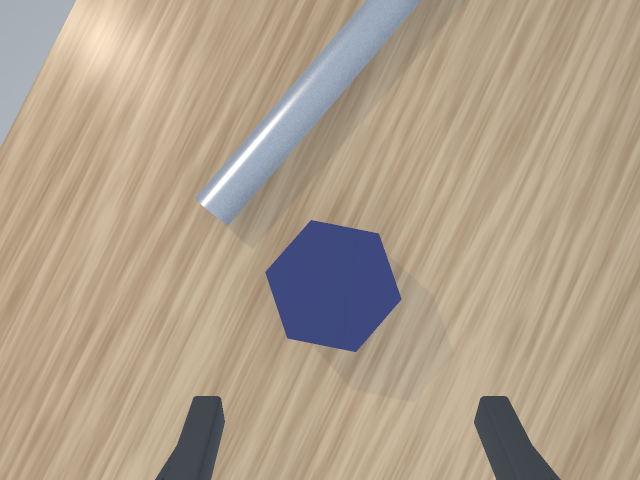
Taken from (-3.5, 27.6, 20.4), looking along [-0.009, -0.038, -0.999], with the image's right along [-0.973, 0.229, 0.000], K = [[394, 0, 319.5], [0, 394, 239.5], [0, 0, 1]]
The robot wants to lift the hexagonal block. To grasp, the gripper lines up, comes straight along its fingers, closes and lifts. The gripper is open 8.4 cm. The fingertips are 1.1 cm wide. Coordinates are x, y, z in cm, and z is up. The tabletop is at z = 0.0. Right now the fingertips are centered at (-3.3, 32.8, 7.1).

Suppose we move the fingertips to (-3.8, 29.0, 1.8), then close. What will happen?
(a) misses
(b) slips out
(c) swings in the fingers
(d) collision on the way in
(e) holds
e

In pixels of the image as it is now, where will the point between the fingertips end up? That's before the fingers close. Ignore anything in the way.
(331, 284)

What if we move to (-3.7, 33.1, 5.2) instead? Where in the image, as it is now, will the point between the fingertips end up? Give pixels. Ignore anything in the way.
(358, 397)

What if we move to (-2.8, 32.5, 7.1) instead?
(330, 404)

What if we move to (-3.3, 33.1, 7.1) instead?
(350, 421)

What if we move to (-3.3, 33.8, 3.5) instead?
(348, 399)

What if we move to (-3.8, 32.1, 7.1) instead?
(359, 386)

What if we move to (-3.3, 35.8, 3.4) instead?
(359, 446)
